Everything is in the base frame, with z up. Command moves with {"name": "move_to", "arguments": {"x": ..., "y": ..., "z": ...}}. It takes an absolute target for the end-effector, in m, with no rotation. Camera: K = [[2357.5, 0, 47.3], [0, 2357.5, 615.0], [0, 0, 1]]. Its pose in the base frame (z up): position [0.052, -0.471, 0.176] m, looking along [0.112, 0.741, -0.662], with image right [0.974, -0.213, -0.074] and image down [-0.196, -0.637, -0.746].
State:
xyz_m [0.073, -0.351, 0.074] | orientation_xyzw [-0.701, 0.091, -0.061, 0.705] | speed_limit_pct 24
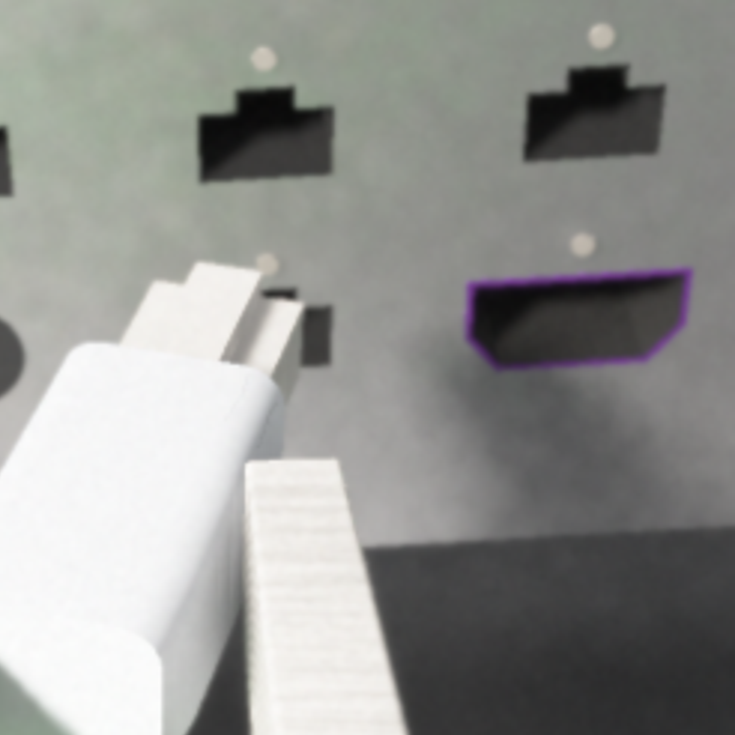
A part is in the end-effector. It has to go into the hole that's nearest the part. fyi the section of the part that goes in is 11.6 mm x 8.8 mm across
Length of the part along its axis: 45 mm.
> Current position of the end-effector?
[0.073, -0.351, 0.074]
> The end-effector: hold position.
{"name": "move_to", "arguments": {"x": 0.073, "y": -0.351, "z": 0.074}}
